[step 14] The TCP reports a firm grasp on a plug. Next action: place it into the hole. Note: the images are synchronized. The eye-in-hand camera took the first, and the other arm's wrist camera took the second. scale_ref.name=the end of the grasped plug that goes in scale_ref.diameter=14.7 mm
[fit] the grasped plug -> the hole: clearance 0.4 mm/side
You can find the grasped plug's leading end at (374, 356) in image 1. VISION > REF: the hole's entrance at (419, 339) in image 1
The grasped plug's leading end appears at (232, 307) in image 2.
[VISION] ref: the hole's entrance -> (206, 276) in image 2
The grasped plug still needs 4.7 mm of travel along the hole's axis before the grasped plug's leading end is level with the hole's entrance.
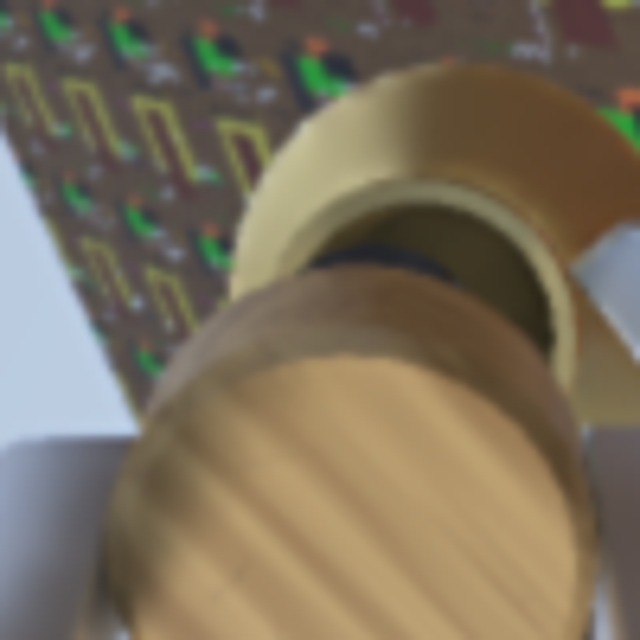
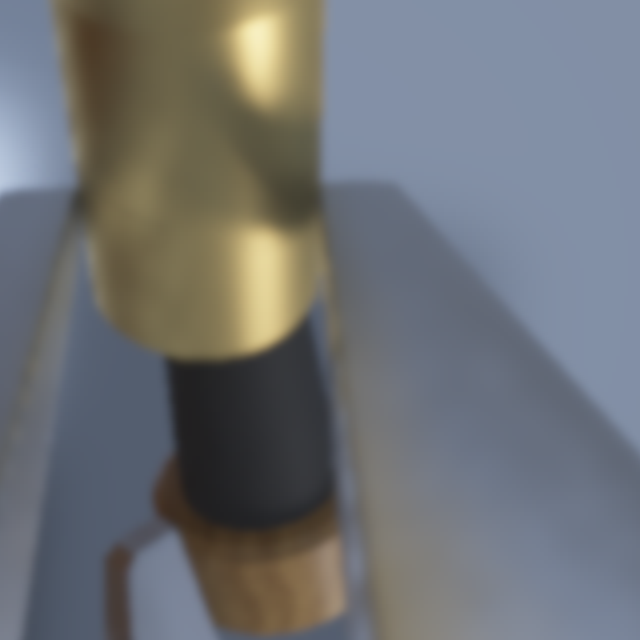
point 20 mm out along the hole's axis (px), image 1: (392, 367)
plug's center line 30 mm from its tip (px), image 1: (351, 571)
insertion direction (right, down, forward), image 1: [0.05, -0.18, 0.98]
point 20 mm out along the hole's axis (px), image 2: (215, 428)
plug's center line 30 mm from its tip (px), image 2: (274, 558)
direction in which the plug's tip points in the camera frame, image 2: [-0.13, -0.82, -0.55]
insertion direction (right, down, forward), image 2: [-0.03, -0.70, -0.71]
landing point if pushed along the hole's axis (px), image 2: (230, 268)
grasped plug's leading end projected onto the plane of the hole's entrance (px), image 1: (381, 350)
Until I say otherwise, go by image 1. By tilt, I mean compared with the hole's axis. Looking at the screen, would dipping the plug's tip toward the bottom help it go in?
Yes
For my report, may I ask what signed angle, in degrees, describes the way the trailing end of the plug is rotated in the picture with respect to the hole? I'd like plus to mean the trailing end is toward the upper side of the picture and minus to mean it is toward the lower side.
-13°
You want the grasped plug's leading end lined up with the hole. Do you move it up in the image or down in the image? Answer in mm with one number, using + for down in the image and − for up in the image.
-0.6
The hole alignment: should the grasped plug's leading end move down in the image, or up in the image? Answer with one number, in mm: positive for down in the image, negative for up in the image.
-0.6
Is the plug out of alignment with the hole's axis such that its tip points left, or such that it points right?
left
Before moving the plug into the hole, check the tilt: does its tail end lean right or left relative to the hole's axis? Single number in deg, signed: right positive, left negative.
3
